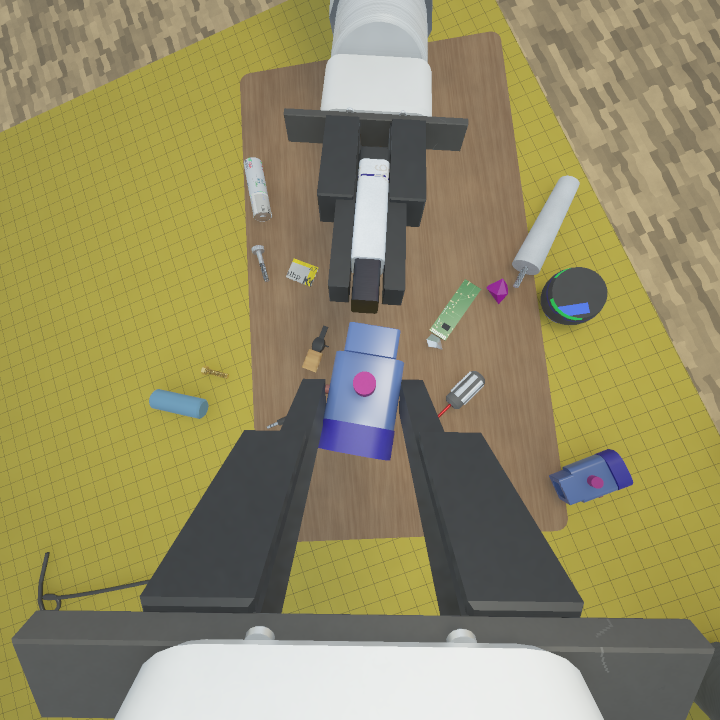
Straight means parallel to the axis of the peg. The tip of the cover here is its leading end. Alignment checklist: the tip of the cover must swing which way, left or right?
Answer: left
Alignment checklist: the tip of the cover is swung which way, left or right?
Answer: right
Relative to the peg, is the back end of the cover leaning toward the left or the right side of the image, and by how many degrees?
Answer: Toward the left side, 6 degrees
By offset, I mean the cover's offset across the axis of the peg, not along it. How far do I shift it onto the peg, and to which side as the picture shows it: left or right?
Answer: 6.1 mm to the left
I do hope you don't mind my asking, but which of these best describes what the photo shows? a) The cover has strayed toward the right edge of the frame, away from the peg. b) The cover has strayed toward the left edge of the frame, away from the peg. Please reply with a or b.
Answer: a
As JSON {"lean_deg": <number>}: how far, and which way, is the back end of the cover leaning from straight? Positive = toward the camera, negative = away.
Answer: {"lean_deg": -8}
